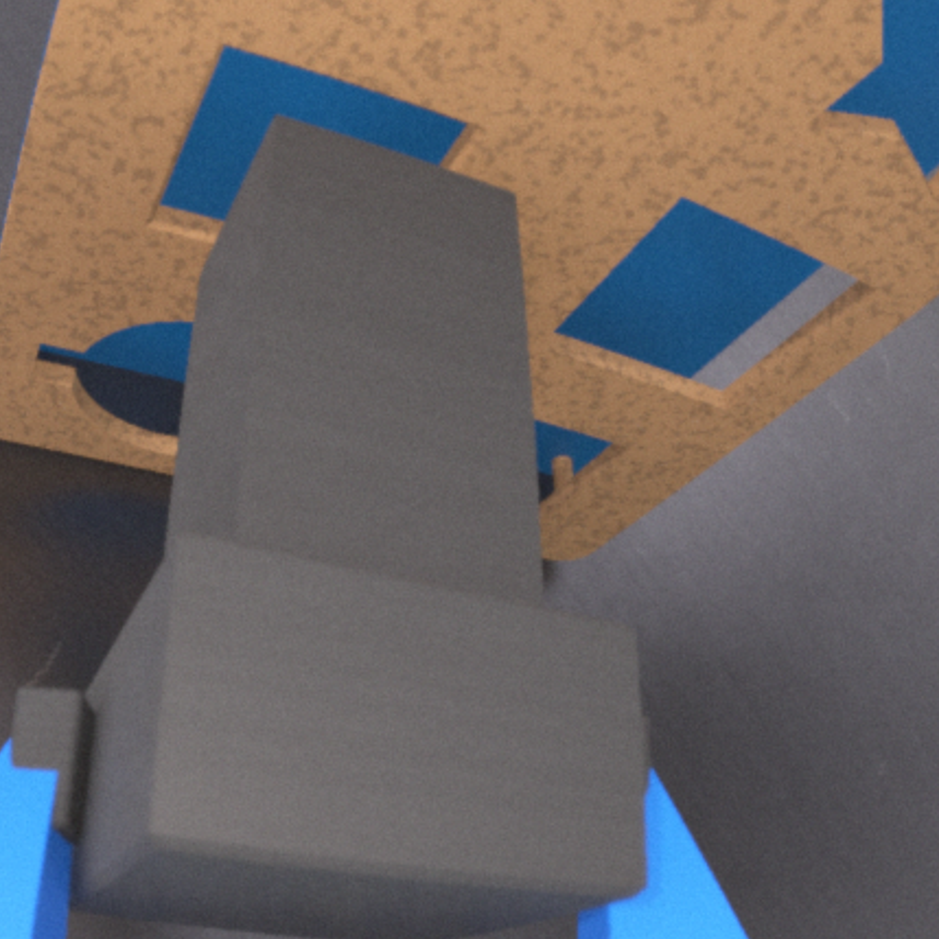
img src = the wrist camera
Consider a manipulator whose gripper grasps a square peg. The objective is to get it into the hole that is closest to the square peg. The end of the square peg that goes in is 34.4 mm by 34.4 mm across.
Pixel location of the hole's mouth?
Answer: (306, 177)
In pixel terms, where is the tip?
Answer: (350, 233)
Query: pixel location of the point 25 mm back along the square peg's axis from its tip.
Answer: (344, 373)
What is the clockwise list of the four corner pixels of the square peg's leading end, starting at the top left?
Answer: (275, 113), (515, 193), (409, 331), (199, 274)
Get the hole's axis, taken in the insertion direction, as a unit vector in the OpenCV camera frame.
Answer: [0.05, -0.92, 0.39]
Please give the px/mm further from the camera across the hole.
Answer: 4.8
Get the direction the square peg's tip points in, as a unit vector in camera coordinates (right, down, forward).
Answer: [0.05, -0.92, 0.40]
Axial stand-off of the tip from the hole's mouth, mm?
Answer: 9 mm
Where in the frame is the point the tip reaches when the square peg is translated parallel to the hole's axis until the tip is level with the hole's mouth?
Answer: (351, 190)
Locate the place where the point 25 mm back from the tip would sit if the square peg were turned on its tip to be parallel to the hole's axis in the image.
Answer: (346, 373)
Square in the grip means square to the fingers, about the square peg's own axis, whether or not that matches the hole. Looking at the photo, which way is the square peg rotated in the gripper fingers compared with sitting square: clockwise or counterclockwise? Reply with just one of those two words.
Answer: clockwise
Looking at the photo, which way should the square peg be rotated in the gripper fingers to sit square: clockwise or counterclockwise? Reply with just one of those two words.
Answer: counterclockwise
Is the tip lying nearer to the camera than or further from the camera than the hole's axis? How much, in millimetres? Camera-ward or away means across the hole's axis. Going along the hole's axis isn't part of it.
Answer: 2 mm further
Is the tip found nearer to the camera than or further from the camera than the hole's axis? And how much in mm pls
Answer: 2 mm further
